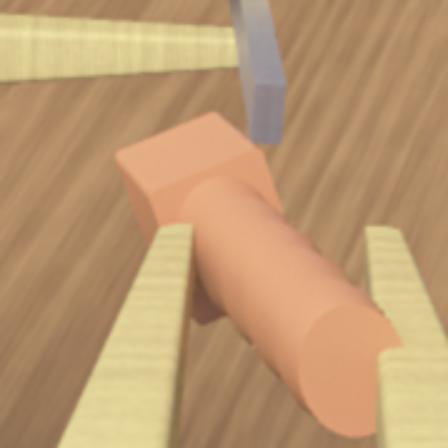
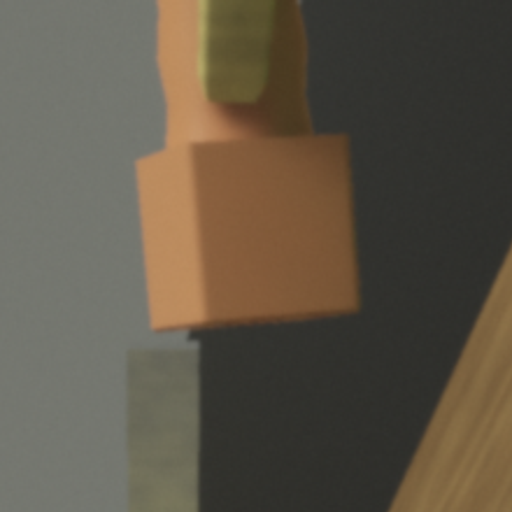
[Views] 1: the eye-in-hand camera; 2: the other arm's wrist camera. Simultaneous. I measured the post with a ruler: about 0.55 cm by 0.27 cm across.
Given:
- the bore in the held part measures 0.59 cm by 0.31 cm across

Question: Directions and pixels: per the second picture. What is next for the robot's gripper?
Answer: Swing the held part's tail end 6° to the right and 14° nearer to the camera, pivoting on its leading end. Turn it 22° clockwise, as seen from its tail end. Shift the held part 6.8 mm to the left and 6.5 mm further from the camera. Then guide it straight on.
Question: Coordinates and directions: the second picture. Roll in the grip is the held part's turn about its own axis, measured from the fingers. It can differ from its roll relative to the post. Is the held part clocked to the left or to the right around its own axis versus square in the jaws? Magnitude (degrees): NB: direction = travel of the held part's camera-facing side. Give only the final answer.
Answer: Right, 19°
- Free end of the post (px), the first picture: [268, 114]
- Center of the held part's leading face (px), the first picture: [188, 195]
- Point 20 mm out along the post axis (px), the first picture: [284, 201]
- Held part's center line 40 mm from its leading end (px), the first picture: [346, 362]
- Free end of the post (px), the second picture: [162, 344]
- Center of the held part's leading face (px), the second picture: [255, 322]
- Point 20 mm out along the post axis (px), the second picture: [162, 68]
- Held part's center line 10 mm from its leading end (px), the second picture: [243, 180]
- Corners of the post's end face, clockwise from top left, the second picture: [127, 340], [198, 340], [199, 348], [126, 348]
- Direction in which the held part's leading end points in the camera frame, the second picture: [0.09, 0.98, 0.18]
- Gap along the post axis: 3.2 mm
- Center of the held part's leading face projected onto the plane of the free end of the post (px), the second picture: [254, 366]
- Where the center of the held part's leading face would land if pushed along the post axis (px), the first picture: [187, 181]
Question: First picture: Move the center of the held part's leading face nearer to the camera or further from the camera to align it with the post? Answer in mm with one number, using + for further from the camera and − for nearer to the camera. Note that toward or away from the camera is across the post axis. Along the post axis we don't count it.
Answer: -5.4
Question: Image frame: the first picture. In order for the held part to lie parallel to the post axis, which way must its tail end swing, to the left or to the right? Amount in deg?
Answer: Left, 15°
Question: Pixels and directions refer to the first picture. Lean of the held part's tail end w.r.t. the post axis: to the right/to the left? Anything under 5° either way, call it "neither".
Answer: Right
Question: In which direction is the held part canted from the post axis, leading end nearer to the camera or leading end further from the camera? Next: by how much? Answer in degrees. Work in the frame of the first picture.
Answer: Further, 3°
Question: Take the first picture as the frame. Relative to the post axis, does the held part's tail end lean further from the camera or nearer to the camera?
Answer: Nearer
